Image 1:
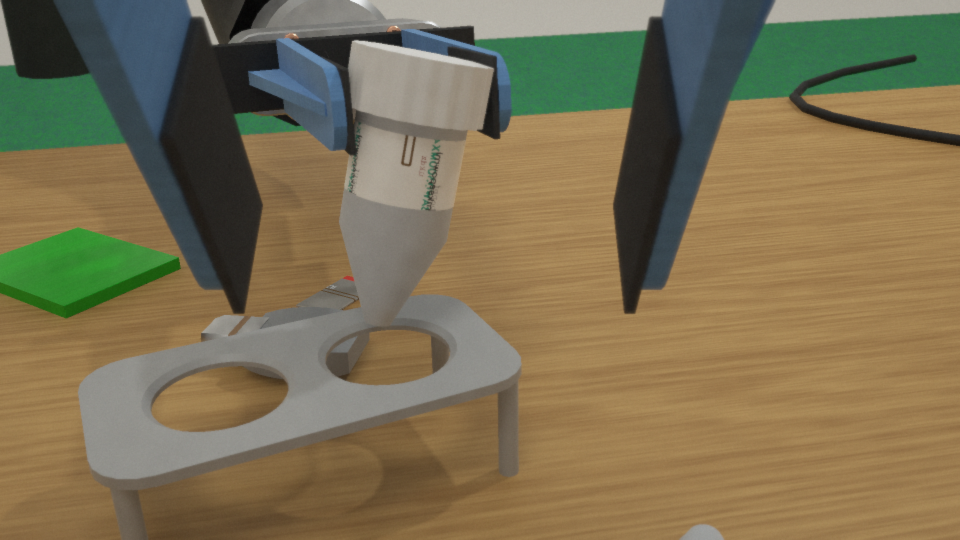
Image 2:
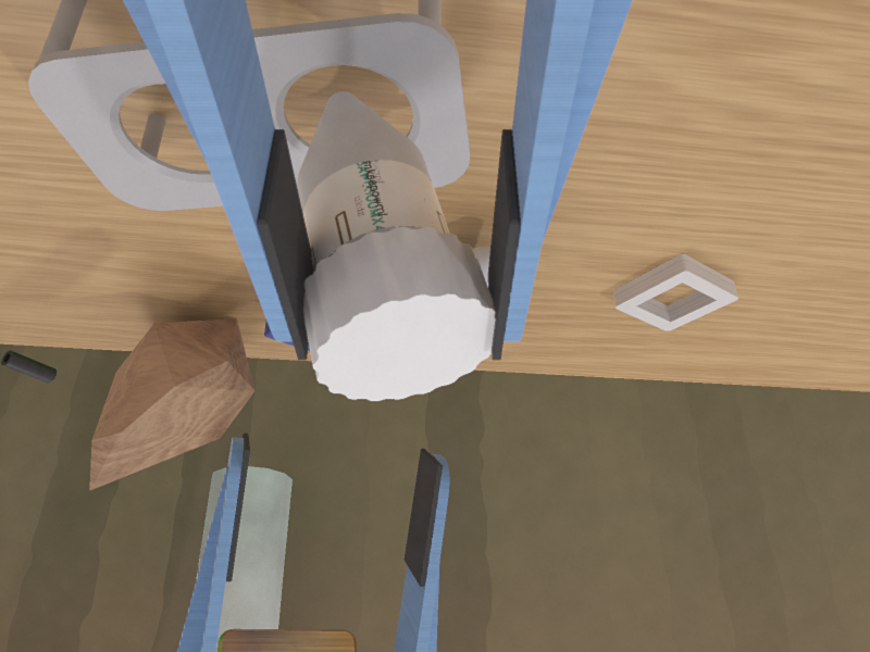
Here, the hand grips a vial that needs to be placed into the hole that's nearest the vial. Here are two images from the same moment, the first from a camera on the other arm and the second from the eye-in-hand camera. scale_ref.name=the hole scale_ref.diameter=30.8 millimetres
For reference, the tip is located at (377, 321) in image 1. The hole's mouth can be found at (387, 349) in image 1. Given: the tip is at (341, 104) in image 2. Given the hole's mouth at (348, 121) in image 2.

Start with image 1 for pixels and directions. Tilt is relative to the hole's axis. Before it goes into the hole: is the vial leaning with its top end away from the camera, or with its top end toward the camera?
away
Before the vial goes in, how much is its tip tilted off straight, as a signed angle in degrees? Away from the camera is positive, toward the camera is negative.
-6.8°
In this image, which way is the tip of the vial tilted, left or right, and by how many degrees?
Left, 13.2 degrees
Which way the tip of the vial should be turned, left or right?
It should be turned to the right.
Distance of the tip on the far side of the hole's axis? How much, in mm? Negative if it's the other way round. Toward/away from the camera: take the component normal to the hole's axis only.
8.5
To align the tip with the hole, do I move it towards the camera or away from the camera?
towards
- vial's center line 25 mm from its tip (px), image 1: (394, 226)
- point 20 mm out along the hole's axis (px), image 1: (382, 275)
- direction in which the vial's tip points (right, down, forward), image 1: [-0.19, 0.95, 0.26]
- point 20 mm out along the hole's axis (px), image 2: (343, 186)
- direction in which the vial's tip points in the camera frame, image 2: [-0.25, -0.81, 0.53]
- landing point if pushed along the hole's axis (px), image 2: (342, 92)
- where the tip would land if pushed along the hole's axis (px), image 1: (378, 333)
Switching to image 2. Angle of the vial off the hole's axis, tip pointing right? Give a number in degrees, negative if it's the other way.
-13.3
